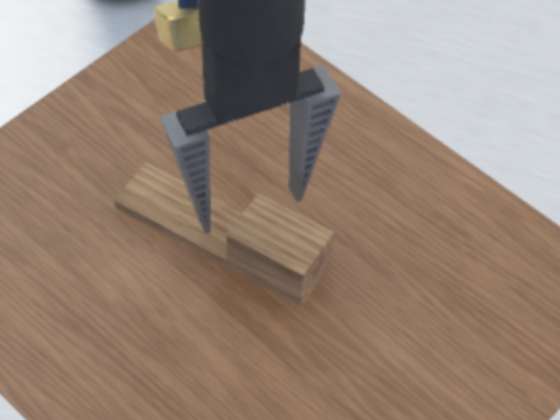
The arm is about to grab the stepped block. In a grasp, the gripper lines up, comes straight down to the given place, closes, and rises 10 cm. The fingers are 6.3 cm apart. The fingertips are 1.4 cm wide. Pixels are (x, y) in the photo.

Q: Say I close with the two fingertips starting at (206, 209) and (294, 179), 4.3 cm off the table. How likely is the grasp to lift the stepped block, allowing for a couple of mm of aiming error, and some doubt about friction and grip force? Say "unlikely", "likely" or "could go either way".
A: unlikely
